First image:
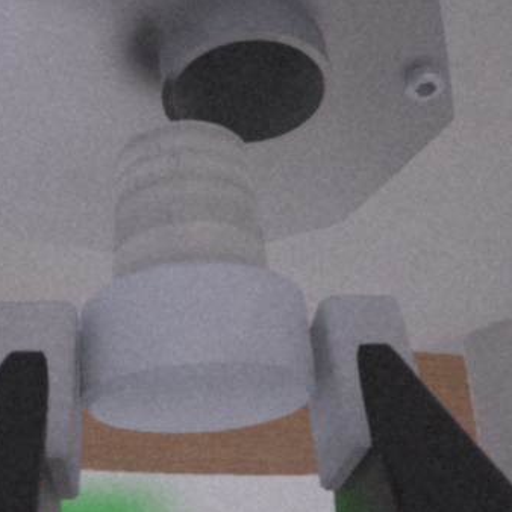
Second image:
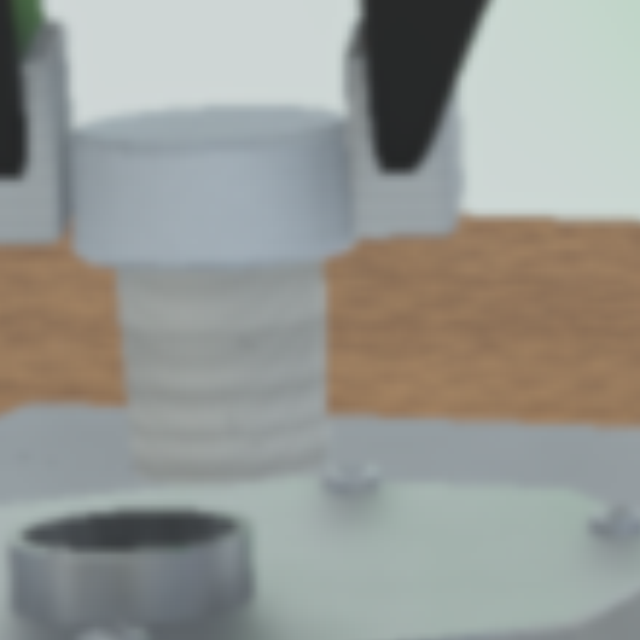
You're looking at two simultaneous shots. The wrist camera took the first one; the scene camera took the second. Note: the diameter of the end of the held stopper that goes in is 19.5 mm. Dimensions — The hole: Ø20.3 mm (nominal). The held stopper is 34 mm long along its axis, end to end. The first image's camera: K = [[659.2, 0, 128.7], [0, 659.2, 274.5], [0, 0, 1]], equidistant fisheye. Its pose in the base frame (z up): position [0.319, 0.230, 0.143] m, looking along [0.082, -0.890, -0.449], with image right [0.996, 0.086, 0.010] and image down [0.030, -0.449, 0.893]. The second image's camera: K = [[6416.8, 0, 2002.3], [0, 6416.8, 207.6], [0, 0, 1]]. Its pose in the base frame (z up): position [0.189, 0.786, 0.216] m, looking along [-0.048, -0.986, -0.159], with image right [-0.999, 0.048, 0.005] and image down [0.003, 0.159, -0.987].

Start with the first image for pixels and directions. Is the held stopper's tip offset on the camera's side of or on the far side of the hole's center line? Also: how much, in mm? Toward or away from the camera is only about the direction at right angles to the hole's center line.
Far side, 7.8 mm

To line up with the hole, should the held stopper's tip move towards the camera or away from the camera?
Towards

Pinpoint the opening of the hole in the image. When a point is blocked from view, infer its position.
[249, 95]

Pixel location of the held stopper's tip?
[181, 163]

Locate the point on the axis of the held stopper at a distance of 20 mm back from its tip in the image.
[192, 295]

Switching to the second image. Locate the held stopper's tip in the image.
[231, 466]

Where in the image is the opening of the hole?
[129, 530]

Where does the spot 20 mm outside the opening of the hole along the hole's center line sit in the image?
[121, 327]

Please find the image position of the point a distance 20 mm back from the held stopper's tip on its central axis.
[220, 266]

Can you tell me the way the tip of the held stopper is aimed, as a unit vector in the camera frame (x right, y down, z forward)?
[0.01, 0.99, 0.16]

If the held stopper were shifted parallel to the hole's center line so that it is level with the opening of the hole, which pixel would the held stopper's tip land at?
[232, 508]

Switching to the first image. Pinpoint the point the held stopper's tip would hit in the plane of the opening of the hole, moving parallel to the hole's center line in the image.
[180, 139]
